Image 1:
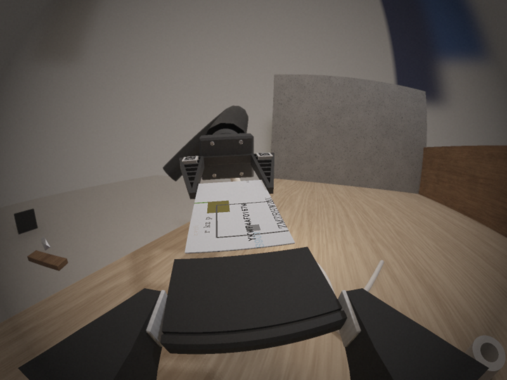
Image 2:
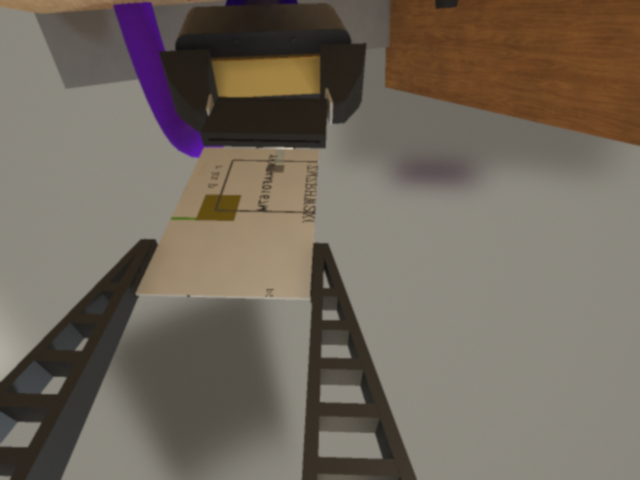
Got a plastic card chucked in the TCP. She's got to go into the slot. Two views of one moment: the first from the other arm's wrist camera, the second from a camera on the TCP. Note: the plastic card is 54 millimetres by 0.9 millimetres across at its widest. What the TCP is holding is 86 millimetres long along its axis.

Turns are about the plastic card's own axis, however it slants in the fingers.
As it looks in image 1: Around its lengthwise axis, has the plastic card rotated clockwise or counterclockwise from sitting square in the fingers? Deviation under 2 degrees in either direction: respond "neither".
neither
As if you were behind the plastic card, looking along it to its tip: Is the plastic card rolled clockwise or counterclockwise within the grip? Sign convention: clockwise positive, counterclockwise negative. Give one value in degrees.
0
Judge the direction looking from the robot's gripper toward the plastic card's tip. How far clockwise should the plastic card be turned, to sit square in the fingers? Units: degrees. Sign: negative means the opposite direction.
0
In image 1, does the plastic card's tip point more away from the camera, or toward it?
toward
